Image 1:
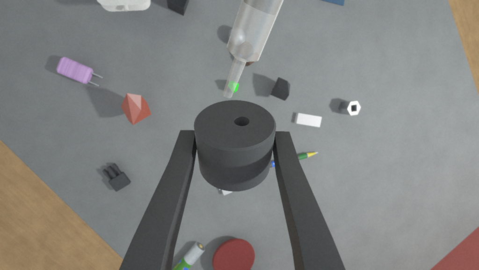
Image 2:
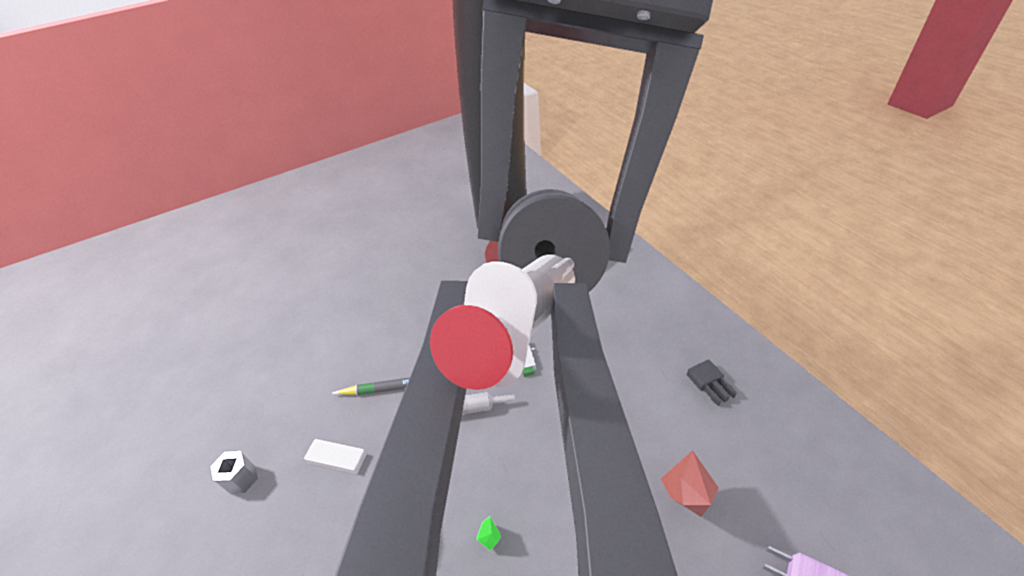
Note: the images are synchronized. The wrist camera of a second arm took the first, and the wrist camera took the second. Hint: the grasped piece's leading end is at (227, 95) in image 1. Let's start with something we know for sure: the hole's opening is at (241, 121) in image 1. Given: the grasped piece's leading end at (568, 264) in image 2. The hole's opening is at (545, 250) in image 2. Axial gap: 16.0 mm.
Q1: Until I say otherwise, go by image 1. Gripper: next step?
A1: Tilt the grasped piece's rear end 19° to the left and 3° toward the viewer, pivoting on its tip. Shift the grasped piece 8.0 mm to the right. Then guide it straight in.
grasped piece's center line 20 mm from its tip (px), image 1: (240, 59)
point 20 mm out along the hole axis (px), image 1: (242, 89)
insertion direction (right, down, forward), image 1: [-0.02, 0.76, 0.65]
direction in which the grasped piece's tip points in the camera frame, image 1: [-0.34, 0.75, 0.57]
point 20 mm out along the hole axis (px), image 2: (548, 260)
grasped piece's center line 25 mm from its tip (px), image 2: (550, 279)
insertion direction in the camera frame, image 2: [0.01, -0.26, 0.97]
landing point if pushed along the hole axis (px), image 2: (564, 255)
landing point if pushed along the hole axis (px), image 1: (227, 120)
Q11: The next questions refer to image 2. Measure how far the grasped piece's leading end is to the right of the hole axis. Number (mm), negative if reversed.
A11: 7.8
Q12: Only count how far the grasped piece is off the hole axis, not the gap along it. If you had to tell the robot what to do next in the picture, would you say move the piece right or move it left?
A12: I'd say move it left.
